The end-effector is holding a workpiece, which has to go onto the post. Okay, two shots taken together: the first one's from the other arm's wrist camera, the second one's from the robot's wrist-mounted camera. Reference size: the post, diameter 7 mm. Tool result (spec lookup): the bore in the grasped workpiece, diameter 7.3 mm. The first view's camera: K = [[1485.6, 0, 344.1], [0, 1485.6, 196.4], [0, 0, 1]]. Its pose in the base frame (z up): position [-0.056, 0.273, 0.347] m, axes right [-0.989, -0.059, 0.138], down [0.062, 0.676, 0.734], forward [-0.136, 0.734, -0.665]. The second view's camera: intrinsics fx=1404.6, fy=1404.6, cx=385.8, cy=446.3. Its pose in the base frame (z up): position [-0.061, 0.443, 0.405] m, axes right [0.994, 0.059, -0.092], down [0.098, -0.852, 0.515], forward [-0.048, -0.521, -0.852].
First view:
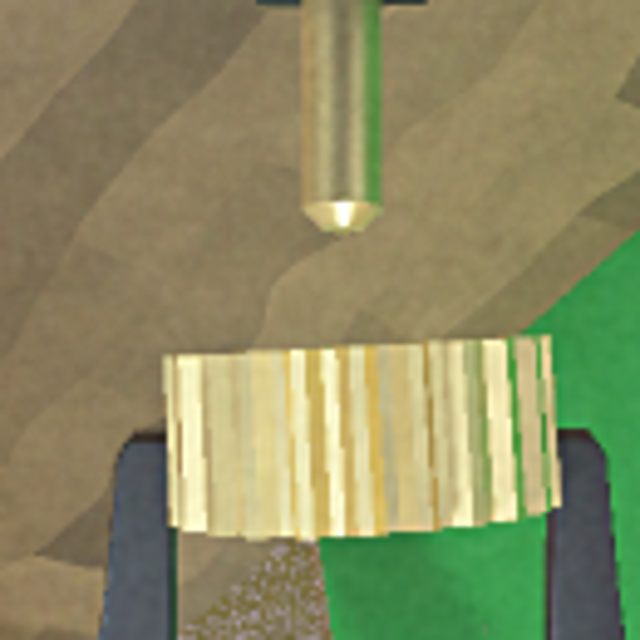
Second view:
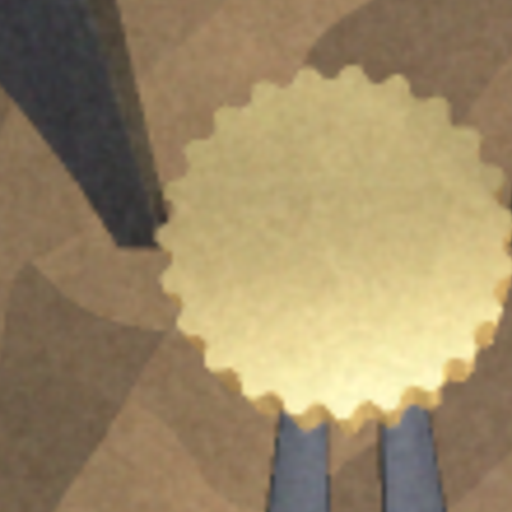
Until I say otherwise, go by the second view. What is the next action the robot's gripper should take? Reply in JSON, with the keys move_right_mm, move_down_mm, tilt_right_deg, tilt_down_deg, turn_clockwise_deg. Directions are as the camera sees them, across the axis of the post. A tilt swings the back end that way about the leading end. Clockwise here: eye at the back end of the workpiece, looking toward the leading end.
{"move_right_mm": 1.3, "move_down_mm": 6.1, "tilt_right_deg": 3, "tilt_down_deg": 8, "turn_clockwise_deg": 0}
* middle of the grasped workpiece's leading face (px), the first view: [356, 346]
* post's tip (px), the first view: [342, 228]
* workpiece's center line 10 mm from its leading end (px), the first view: [363, 458]
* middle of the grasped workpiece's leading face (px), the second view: [343, 272]
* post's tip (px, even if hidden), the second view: [355, 332]
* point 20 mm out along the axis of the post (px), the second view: [357, 325]
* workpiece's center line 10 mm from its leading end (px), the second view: [338, 250]
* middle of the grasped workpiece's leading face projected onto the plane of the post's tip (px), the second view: [343, 279]
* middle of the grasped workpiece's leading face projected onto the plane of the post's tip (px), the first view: [356, 242]
